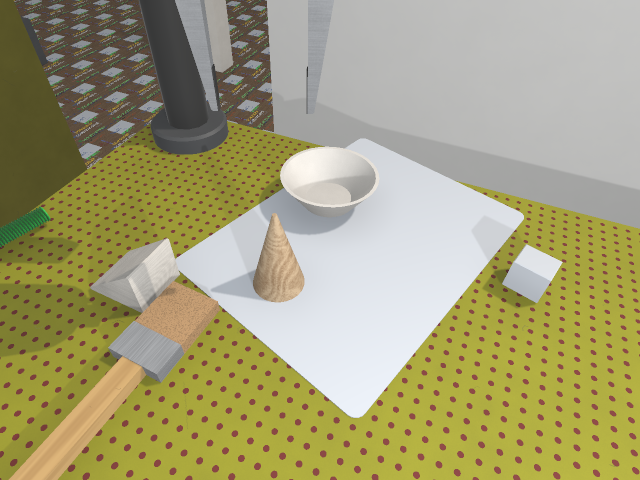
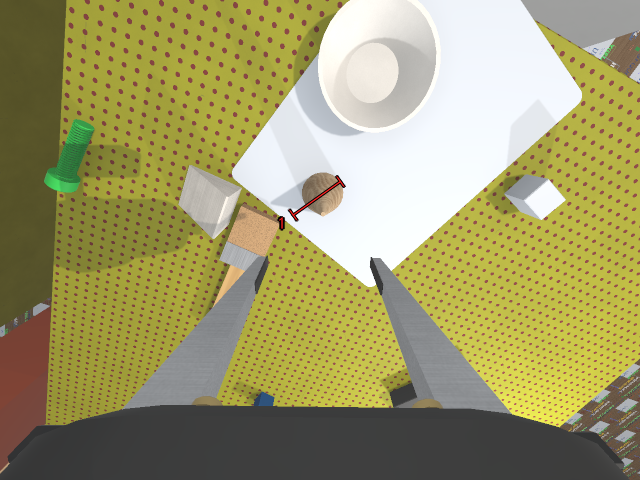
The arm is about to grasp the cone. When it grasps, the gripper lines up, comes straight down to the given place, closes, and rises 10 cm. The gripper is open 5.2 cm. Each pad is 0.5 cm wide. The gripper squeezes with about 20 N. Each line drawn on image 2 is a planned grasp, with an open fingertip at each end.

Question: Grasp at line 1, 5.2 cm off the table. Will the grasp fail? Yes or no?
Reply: Yes

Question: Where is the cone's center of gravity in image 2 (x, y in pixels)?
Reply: (322, 198)
